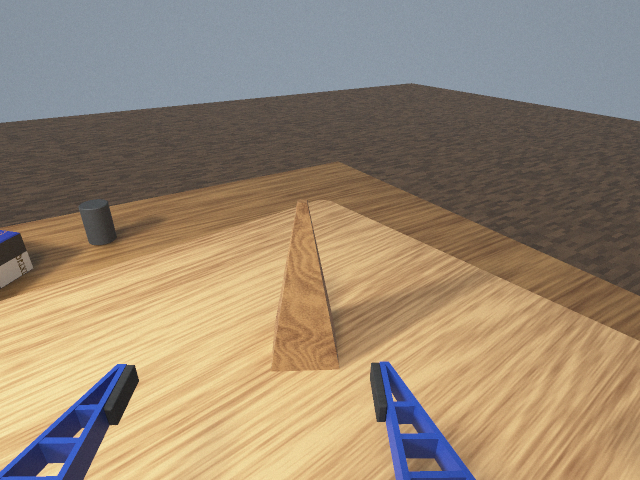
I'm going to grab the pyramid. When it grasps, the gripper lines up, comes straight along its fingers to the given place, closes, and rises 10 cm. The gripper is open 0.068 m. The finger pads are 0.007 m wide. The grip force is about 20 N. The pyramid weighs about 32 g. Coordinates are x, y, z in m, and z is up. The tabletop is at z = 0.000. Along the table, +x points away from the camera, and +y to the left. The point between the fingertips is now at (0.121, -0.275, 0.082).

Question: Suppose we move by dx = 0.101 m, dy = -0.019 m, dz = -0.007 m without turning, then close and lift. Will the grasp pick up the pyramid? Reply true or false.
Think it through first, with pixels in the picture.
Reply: Open fingertips: (253, 234) and (385, 234)
Their height above the table: 0.075 m
Way in: clear.
The fingers overlap it by 0.007 m from their tips.
Width at the pads: 0.013 m
Once gripped, the pads press on it about 10° from head-on.
Weight: about 32 g
Center of mass: (304, 310)
The pads can hold that.
Answer: true

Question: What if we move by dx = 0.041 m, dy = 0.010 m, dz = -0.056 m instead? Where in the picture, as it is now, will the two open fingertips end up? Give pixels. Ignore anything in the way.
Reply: (176, 396) and (330, 395)

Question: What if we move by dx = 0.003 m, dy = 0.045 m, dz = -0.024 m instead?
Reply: (16, 420) and (226, 418)
